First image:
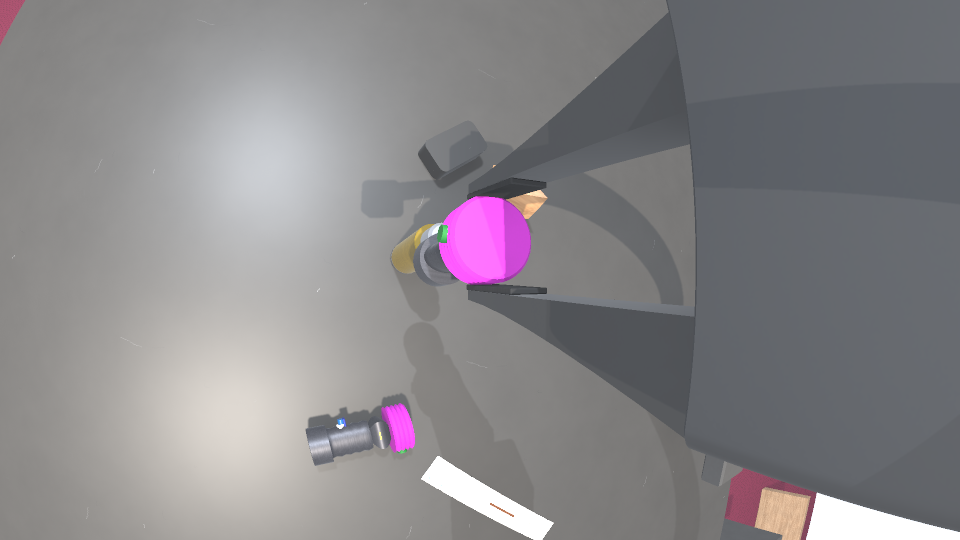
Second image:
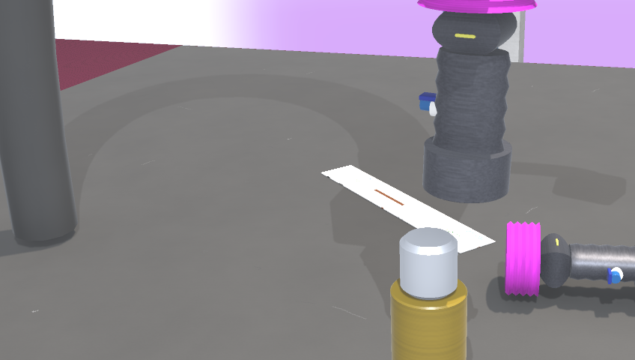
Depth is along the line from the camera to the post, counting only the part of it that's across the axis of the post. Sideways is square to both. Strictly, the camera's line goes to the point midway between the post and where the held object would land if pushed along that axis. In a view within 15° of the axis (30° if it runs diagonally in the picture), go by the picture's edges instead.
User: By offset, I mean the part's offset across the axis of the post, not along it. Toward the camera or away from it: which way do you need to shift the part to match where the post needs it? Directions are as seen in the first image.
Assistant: Away
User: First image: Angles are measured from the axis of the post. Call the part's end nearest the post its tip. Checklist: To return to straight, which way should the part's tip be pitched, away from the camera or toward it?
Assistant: The tip should be pitched 2° toward the camera.
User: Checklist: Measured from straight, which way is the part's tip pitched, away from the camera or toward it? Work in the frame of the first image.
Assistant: The tip is pitched 2° away from the camera.
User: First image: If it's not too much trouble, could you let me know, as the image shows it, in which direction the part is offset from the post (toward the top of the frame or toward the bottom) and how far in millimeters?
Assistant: Toward the bottom of the frame, 12 mm
